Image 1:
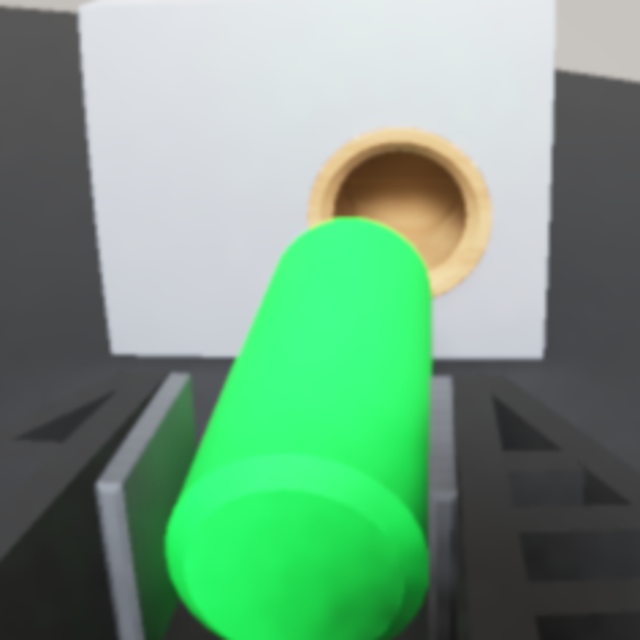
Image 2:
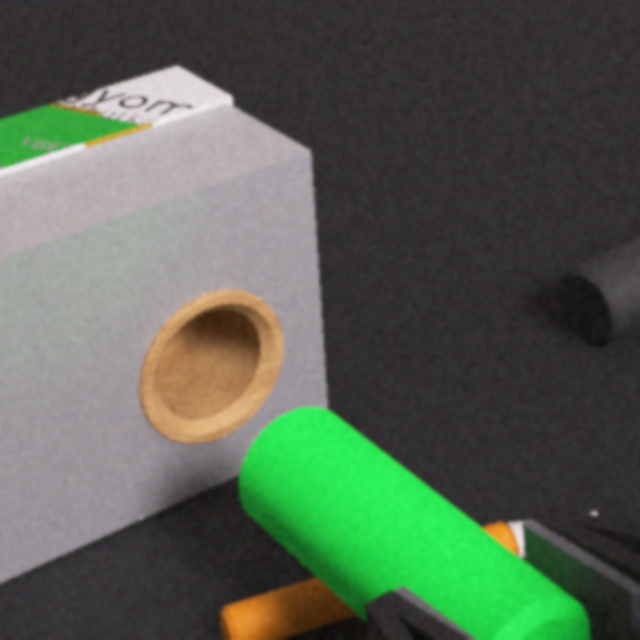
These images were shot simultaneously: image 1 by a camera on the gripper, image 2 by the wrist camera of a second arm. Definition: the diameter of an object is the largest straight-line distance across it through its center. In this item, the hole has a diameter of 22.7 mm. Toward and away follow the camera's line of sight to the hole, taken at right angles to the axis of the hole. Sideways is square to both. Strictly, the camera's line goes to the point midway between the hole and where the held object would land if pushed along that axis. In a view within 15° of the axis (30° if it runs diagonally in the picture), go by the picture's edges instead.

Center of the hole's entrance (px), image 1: x=399, y=219
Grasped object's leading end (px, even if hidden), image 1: x=352, y=289
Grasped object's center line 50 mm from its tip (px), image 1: x=312, y=486
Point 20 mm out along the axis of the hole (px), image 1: x=395, y=260
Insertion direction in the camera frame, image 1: [0.00, -0.32, 0.95]
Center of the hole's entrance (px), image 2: x=215, y=369
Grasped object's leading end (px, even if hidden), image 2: x=287, y=460
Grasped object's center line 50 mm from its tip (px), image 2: x=475, y=618
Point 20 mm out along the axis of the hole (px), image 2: x=274, y=417
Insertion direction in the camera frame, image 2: [-0.56, -0.31, 0.77]
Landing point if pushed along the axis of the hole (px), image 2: x=190, y=378
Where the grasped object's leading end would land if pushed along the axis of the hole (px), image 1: x=366, y=217
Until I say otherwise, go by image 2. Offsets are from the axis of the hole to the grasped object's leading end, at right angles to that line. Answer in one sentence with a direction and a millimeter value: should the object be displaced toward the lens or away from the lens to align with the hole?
It should be displaced 3.5 mm away from the lens.
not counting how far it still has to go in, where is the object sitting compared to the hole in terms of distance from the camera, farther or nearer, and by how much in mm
nearer, 3.5 mm
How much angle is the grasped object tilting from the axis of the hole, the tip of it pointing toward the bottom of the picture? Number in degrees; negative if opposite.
0
